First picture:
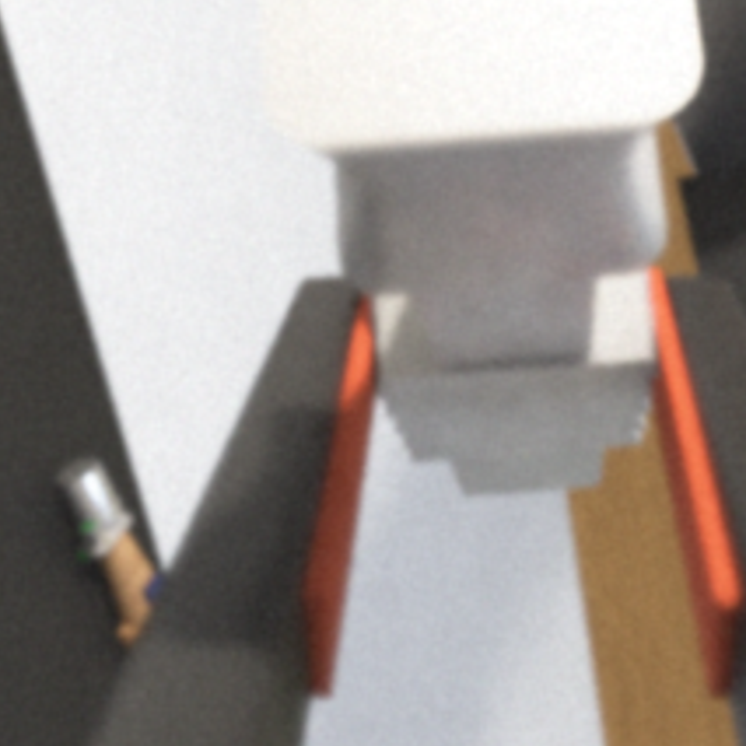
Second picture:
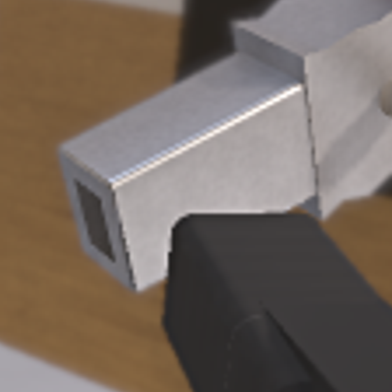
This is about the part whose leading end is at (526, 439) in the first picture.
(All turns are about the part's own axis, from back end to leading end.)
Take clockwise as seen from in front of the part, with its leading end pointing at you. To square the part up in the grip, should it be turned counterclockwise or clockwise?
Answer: counterclockwise
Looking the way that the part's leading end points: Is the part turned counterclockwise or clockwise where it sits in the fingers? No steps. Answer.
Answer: counterclockwise
